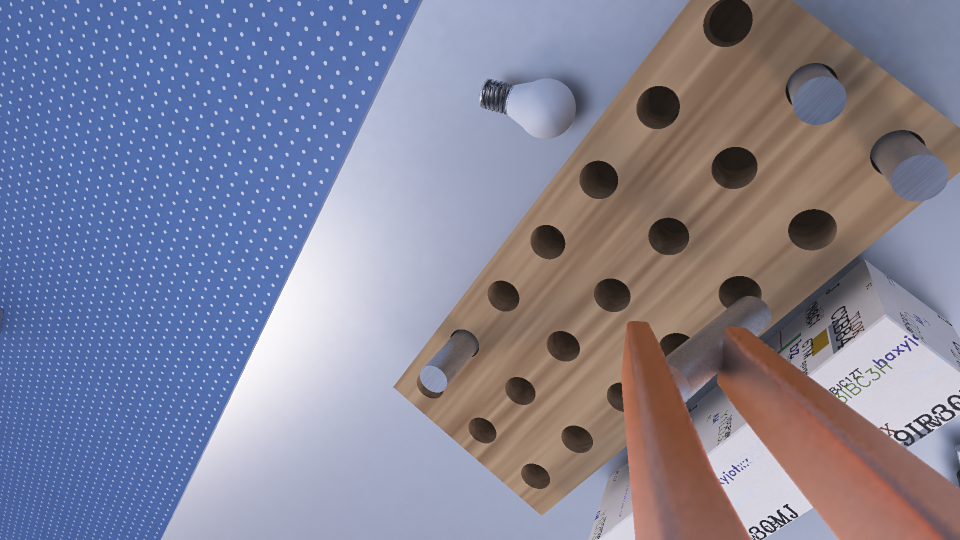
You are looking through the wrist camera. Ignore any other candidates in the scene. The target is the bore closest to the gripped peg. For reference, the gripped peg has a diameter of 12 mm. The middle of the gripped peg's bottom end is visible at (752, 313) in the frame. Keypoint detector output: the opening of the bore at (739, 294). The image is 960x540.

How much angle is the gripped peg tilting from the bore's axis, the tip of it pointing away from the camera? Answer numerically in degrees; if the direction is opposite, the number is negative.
3
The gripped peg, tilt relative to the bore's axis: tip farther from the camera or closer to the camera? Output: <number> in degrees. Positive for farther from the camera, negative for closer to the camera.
3
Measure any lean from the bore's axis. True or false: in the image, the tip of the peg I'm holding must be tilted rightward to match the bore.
False
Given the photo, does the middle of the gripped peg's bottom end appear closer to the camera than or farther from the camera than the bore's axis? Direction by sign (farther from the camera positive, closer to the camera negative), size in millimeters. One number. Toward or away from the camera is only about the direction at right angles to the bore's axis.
0.8
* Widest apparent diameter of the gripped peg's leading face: 39 px
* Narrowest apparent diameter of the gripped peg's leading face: 33 px
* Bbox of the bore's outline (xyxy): [718, 276, 761, 312]
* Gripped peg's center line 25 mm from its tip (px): (719, 341)
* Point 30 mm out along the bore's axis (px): (736, 333)
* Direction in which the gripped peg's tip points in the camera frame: [0.68, -0.28, 0.68]
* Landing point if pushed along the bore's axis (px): (752, 297)
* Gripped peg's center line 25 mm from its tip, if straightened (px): (750, 350)
